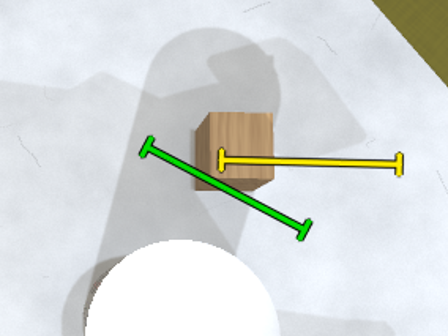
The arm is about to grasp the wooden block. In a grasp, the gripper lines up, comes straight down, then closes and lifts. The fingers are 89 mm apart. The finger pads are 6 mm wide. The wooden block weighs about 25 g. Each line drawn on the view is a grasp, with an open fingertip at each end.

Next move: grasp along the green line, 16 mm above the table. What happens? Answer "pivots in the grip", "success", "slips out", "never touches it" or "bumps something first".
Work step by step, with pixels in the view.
Open fingertips: (146, 146) and (304, 230)
Way in: clear.
The fingers overlap it by 27 mm from their tips.
They meet a corner or a slope.
That's too steep for friction to hold.
Answer: slips out
